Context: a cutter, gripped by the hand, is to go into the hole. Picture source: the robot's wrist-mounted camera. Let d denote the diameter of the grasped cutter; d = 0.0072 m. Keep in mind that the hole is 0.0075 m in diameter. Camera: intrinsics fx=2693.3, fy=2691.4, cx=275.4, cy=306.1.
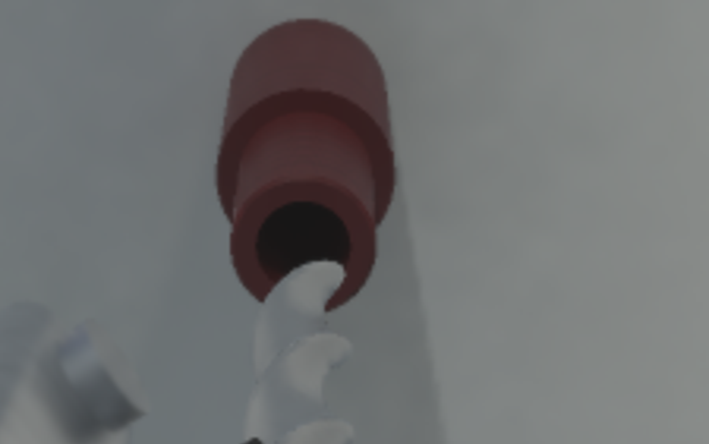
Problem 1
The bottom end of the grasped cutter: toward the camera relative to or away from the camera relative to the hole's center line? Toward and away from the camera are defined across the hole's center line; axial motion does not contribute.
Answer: Away
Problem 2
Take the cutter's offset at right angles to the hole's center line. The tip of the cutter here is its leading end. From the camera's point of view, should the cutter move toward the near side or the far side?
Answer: Toward the near side.
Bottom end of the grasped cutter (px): [303, 291]
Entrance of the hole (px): [303, 247]
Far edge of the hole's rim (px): [302, 292]
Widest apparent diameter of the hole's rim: 95 px
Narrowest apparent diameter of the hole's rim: 91 px
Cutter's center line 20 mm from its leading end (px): [300, 373]
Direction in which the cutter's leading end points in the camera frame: [0.02, -0.29, 0.96]
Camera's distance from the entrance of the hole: 21.3 cm
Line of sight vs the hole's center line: 15°
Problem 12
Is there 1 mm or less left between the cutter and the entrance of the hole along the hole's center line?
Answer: No
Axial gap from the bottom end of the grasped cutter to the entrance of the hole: 10 mm
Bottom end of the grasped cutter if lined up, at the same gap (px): [302, 280]
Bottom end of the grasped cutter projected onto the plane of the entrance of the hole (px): [304, 257]
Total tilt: 0°
